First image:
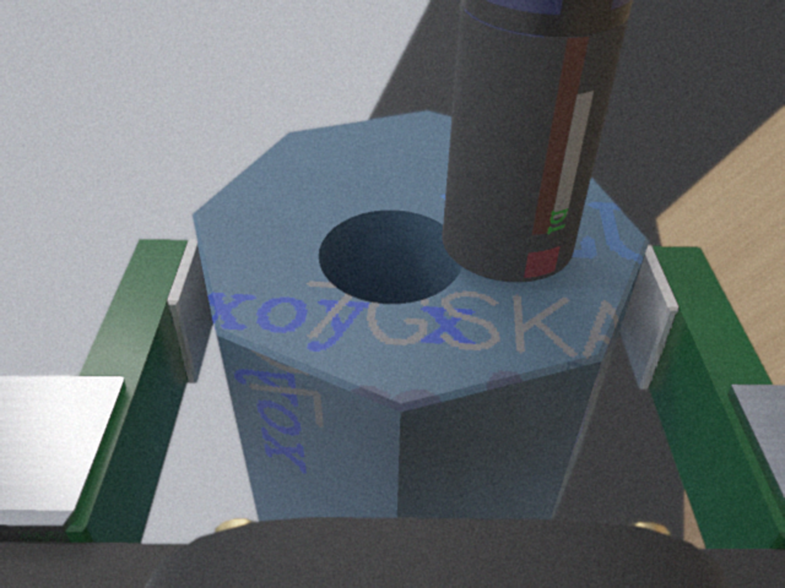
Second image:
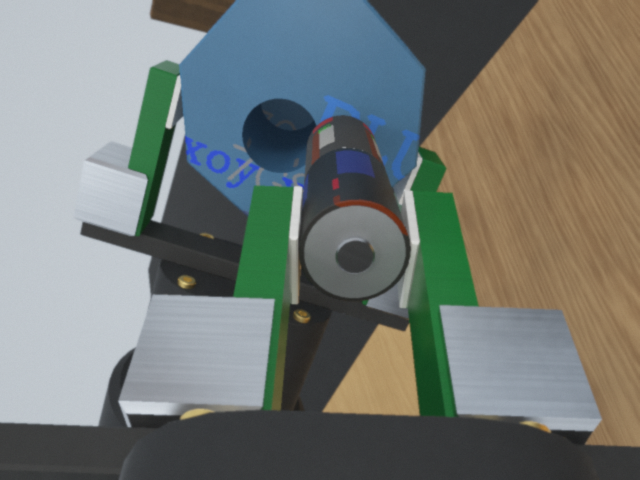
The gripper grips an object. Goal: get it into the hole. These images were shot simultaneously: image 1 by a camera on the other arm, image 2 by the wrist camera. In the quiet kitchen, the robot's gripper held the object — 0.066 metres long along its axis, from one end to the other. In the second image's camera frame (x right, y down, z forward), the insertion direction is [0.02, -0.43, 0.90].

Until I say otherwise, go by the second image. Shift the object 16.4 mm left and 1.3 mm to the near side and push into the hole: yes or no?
No. Tilt the object's rear end 2° to the far side, pivoting on its tip. Then make that move, and guide it straight in.
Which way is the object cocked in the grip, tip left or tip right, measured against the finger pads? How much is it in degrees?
1° left
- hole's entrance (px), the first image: (391, 253)
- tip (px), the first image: (507, 242)
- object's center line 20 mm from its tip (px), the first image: (527, 111)
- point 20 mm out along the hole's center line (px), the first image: (392, 126)
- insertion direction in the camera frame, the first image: [-0.01, 0.72, 0.69]
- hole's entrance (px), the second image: (280, 136)
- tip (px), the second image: (341, 149)
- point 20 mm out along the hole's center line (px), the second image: (273, 160)
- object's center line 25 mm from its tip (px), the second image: (345, 178)
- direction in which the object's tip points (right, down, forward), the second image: [0.00, -0.40, 0.92]
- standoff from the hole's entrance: 0.5 mm
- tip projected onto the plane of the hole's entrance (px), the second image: (341, 149)
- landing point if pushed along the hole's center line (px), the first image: (506, 245)
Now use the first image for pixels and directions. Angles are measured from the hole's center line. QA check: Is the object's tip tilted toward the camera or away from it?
The tip is tilted 2° toward the camera.
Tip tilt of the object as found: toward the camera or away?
As found, the tip is tilted 2° toward the camera.
